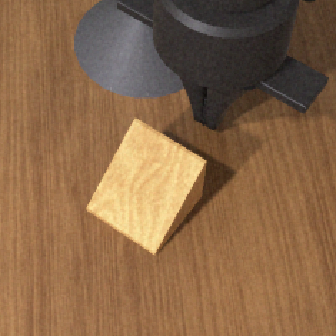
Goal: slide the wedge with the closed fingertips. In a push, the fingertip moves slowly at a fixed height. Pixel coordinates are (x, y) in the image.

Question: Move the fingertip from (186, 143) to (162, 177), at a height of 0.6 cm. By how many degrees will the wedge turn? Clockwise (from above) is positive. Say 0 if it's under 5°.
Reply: 0
